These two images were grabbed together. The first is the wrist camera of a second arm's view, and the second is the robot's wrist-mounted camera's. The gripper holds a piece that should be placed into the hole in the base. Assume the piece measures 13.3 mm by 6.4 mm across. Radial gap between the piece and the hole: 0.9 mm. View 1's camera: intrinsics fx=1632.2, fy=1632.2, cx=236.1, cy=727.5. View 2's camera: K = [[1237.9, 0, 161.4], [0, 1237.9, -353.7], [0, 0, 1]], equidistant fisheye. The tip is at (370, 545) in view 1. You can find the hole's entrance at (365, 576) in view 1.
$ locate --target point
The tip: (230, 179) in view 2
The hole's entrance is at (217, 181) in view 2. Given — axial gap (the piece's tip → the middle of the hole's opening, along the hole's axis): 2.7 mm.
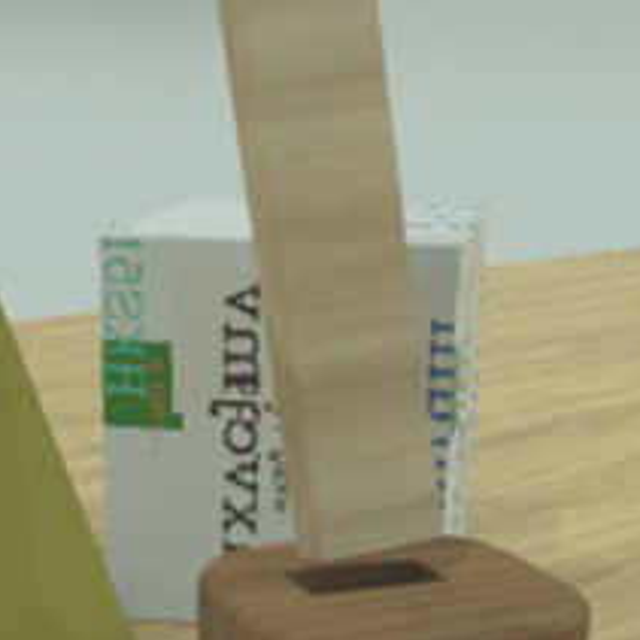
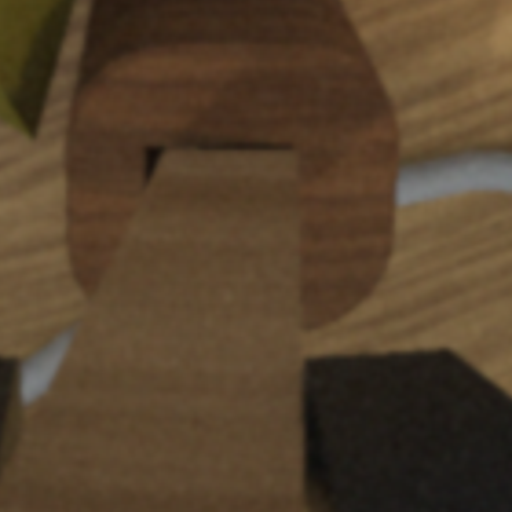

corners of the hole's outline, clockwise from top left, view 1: (279, 572), (413, 558), (451, 580), (312, 596)
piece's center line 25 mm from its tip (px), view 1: (336, 293)
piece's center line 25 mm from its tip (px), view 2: (216, 249)
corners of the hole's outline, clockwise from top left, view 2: (144, 145), (292, 144), (289, 214), (144, 216)
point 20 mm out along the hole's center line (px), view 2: (227, 271)
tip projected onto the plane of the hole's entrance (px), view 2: (229, 169)
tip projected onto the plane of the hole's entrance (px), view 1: (369, 571)
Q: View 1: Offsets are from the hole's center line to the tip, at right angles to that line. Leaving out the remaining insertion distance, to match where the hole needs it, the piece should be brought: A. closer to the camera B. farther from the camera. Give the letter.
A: A
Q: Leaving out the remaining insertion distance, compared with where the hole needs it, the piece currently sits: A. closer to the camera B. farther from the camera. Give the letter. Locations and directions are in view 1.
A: B
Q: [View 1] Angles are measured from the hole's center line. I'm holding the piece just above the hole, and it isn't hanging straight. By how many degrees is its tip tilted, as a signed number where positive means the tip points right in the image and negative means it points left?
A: 10°
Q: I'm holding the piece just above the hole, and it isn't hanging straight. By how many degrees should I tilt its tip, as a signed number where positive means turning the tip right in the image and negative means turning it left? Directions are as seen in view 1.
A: -10°
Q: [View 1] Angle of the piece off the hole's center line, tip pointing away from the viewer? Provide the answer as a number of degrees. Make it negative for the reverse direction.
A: -7
